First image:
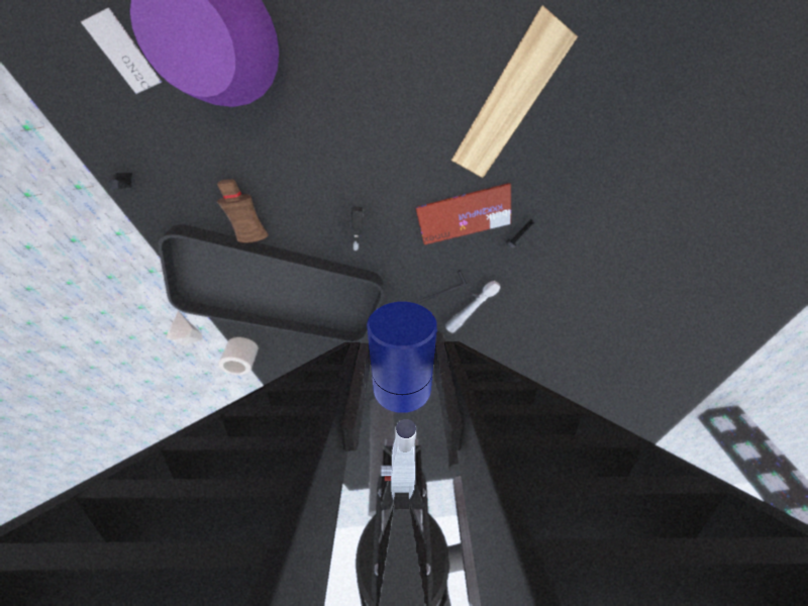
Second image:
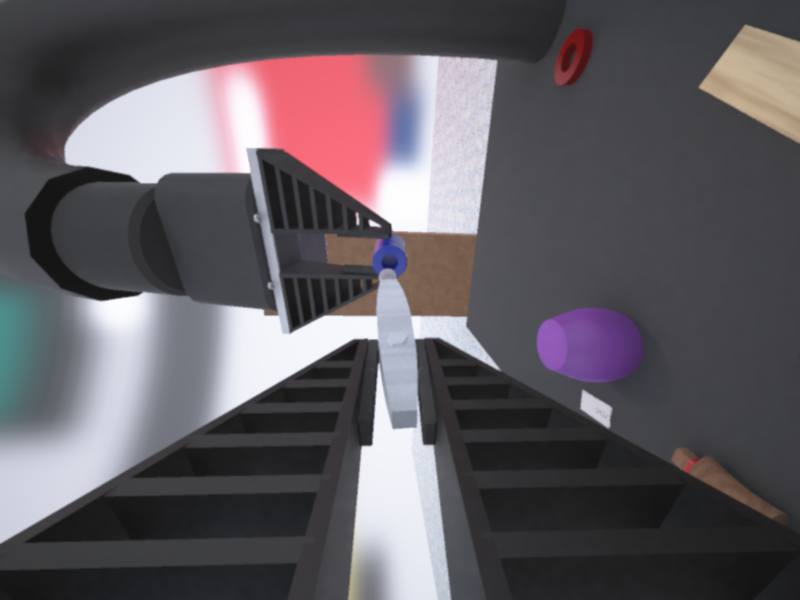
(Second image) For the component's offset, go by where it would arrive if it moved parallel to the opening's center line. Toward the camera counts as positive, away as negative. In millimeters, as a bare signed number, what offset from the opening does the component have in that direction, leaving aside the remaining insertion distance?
1.1

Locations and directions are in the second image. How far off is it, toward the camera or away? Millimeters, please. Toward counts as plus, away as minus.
+1.1 mm

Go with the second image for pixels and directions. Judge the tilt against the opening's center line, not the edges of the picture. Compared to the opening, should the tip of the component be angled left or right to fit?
Right.
